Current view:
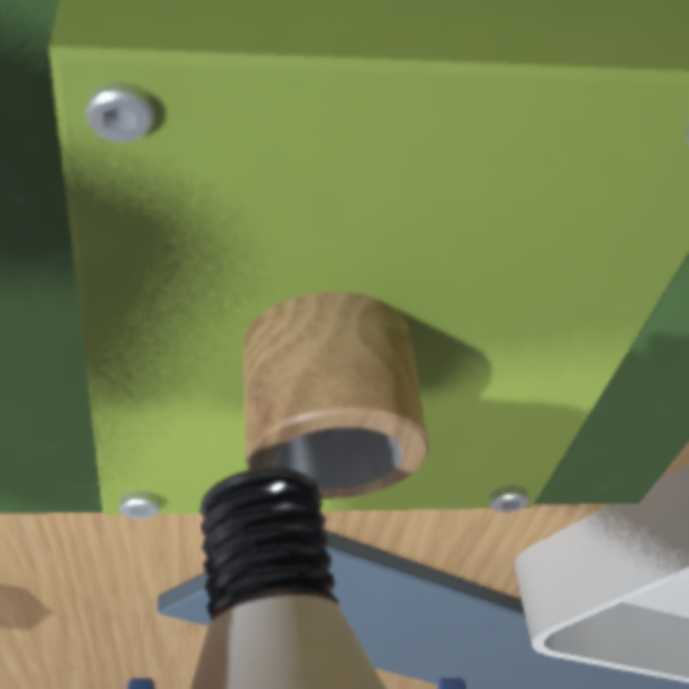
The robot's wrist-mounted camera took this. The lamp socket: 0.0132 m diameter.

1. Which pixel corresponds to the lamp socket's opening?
[337, 459]
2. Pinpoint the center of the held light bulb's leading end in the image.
[260, 495]
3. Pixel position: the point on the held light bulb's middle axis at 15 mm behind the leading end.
[279, 661]
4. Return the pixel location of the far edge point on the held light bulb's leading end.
[263, 522]
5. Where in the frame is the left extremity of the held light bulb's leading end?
[201, 504]
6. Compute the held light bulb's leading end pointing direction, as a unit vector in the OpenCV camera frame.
[-0.14, -0.67, 0.73]
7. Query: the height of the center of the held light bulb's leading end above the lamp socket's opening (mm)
4.0 mm
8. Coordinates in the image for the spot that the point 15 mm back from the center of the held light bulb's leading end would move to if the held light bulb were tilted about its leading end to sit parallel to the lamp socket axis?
[265, 665]
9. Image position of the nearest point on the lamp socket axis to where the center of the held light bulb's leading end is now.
[341, 497]
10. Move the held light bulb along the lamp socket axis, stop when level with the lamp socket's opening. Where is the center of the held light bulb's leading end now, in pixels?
[258, 457]
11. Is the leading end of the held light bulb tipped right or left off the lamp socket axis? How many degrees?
Left, 5 deg
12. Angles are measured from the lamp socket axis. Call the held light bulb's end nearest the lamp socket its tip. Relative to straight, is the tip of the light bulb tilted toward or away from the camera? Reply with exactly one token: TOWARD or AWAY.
AWAY
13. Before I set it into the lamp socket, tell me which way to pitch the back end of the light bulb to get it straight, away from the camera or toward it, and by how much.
Away from the camera by 2°
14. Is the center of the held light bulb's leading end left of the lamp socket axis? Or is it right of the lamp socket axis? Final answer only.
Left
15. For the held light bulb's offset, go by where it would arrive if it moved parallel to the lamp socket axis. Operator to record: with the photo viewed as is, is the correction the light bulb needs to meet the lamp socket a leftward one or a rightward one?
Rightward
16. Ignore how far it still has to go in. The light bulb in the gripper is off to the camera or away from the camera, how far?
To the camera, 1.7 mm.
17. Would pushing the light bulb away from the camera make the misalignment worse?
No
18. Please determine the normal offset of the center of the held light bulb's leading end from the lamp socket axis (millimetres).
8.1 mm
